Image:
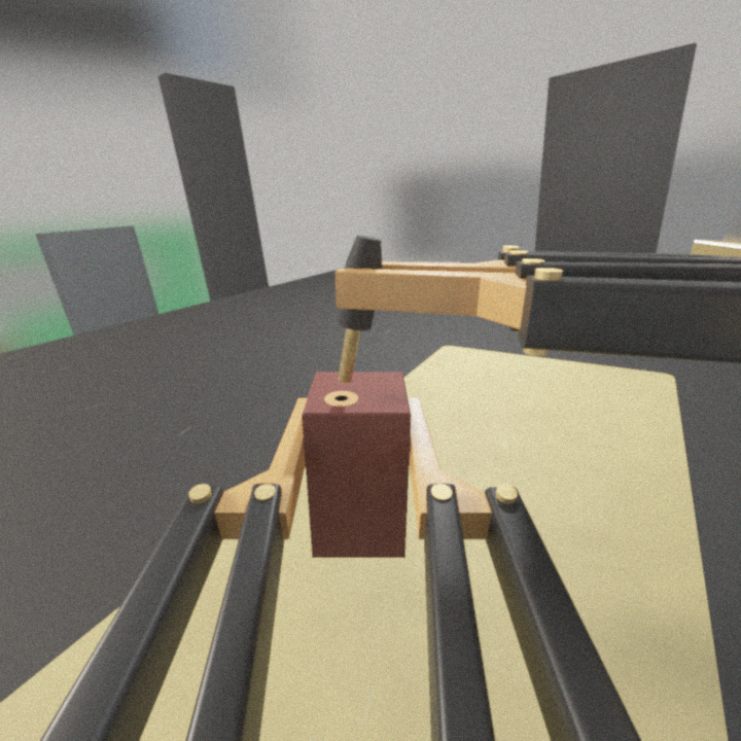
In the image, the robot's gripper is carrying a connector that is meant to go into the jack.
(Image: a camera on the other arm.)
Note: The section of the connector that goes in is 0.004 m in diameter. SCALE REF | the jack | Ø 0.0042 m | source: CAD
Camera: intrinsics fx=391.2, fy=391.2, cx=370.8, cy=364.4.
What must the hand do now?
Tilt the connector's back end 10° to the left and 3° further from the camera, pivoting on its tip. Shift the connector 1.1 mm to the left and 1.4 mm nearer to the camera. Then slide it straight in.
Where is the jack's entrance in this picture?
[341, 398]
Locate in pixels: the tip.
[344, 381]
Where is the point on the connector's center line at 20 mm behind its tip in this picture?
[355, 317]
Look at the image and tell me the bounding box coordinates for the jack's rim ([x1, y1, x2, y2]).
[334, 395, 348, 401]
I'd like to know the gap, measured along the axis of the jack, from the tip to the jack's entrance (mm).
4.8
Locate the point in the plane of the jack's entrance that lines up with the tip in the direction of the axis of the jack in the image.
[344, 396]
